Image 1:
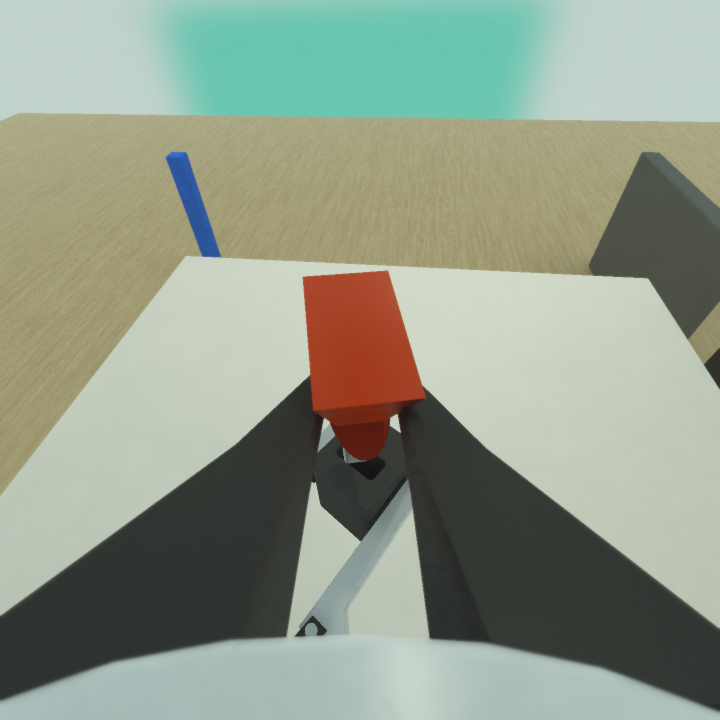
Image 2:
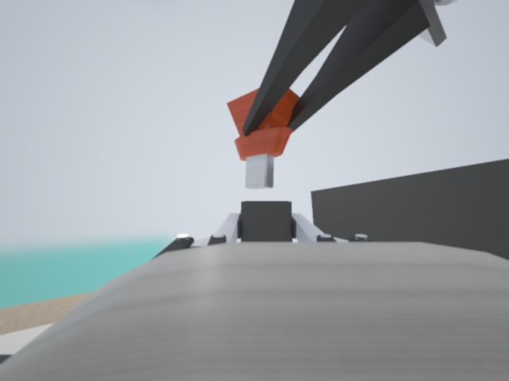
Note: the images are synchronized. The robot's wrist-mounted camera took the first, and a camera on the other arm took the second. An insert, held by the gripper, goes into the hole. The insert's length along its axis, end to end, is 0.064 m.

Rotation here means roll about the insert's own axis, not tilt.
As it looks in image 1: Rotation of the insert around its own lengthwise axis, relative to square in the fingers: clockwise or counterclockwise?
counterclockwise

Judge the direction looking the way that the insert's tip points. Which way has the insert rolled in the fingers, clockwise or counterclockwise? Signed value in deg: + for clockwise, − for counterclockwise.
-9

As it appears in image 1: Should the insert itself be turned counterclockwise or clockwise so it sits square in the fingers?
clockwise
